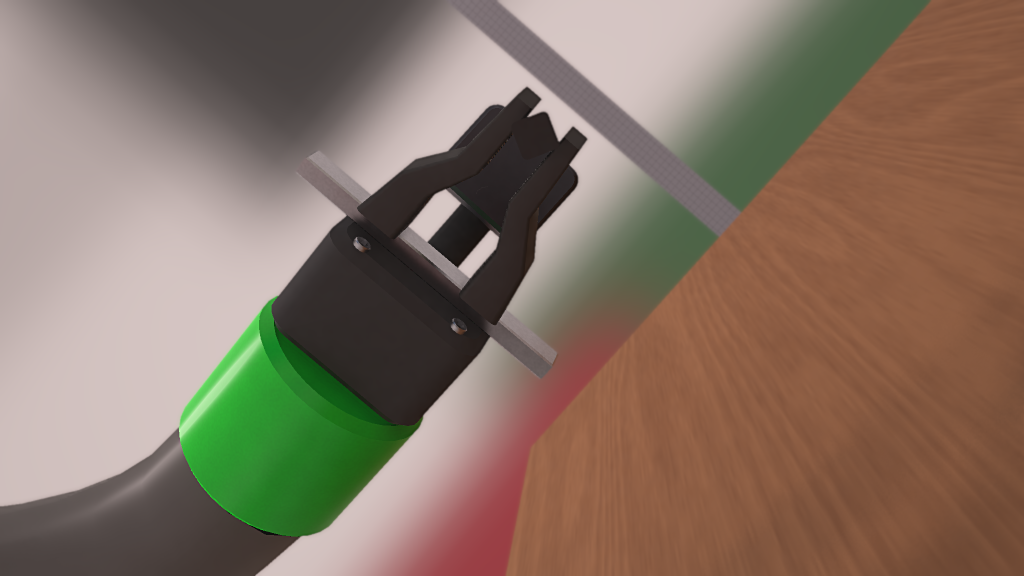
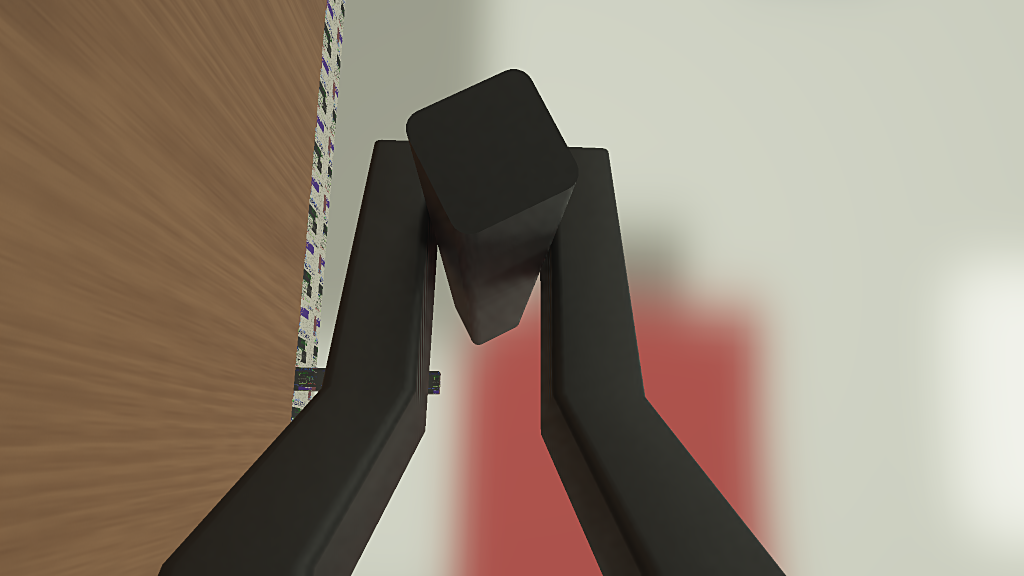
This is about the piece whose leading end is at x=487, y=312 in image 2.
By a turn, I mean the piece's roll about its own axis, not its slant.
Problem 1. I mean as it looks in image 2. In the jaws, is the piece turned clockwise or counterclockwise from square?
counterclockwise
